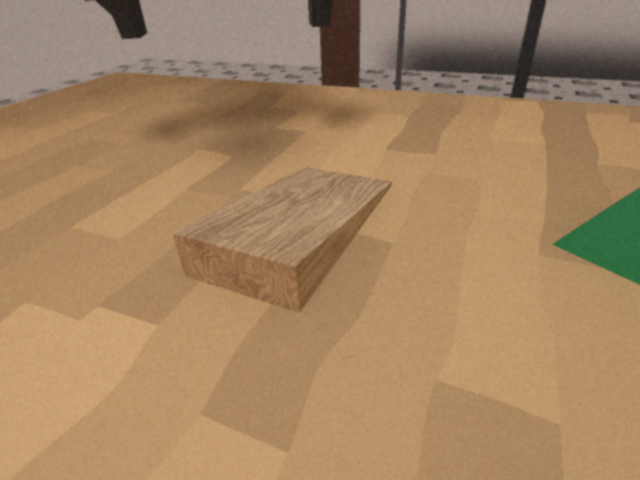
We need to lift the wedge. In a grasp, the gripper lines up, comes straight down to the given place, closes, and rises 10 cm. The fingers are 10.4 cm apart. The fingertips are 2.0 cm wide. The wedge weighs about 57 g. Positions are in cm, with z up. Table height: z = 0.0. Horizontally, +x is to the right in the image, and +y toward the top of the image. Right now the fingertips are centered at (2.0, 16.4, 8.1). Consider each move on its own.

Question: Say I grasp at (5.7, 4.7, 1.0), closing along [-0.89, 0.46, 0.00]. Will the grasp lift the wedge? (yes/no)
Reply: yes

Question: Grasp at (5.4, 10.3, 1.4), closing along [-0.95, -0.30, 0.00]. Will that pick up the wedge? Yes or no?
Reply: No

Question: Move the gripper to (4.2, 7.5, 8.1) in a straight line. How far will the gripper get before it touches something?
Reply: All the way

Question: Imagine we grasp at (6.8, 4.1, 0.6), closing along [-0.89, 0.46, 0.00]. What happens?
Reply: It's held firmly, and lifts cleanly.

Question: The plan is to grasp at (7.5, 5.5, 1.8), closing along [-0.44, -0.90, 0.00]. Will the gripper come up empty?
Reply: Yes.

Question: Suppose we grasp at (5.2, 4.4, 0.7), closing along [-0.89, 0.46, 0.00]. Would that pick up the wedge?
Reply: Yes

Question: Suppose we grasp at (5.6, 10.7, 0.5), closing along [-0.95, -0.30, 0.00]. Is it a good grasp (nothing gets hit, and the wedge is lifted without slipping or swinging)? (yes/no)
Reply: no

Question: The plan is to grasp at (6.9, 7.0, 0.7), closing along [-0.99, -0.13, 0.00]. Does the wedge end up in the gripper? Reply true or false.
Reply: false

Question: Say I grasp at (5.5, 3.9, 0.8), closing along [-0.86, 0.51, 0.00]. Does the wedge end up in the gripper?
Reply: Yes

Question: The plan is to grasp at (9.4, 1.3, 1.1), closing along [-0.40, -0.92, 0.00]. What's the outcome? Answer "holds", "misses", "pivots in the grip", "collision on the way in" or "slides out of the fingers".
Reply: misses

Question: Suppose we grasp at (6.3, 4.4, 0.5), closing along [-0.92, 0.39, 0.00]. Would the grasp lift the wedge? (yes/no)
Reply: yes

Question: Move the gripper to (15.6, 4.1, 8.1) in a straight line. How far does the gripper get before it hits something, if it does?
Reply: All the way

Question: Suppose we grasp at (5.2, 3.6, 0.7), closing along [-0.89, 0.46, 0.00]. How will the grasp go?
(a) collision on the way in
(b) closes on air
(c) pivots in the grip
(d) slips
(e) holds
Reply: e
